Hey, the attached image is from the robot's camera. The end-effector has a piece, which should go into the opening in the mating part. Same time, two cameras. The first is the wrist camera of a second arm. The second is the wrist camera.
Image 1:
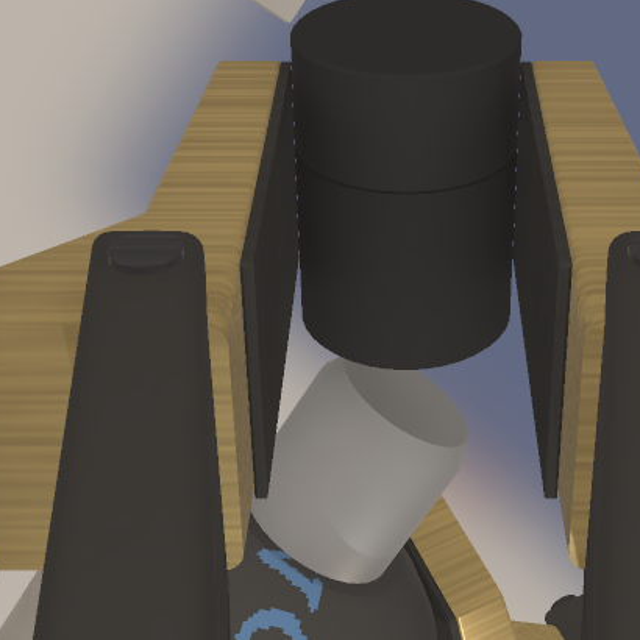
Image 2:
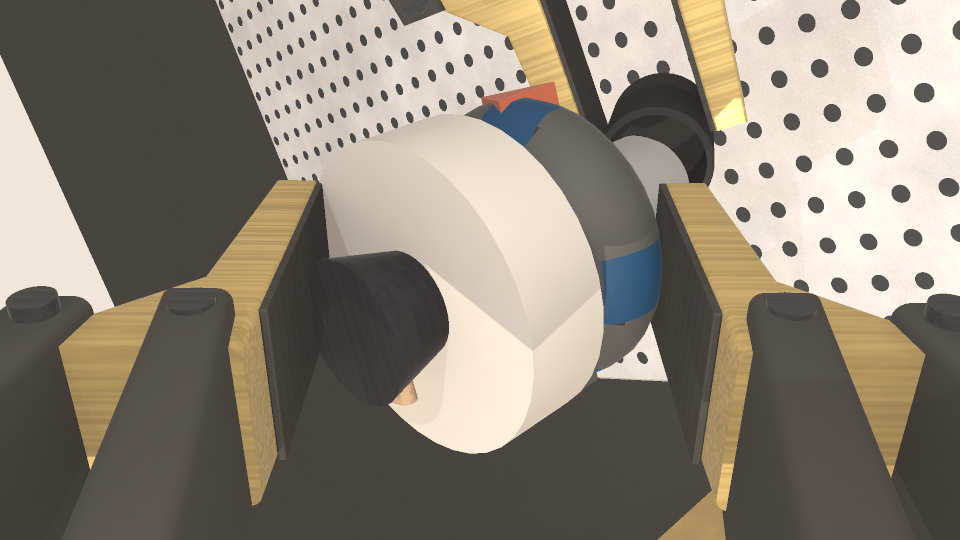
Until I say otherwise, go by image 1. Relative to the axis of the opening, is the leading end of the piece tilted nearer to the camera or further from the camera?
further
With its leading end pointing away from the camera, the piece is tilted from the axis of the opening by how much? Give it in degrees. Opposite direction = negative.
8
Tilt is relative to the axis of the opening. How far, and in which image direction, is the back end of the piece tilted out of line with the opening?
33° to the left
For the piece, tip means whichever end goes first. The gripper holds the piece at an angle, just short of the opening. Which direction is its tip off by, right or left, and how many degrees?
Right, 33 degrees
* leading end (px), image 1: [406, 396]
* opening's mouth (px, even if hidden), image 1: [406, 312]
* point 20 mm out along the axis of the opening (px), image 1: [406, 479]
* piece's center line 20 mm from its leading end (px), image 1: [300, 544]
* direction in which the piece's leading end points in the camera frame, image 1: [0.54, -0.79, -0.30]
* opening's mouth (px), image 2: [654, 164]
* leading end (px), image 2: [651, 182]
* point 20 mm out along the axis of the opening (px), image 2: [648, 204]
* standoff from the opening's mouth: 9.7 mm
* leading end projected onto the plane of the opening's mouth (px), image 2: [655, 164]
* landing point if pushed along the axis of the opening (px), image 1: [406, 312]
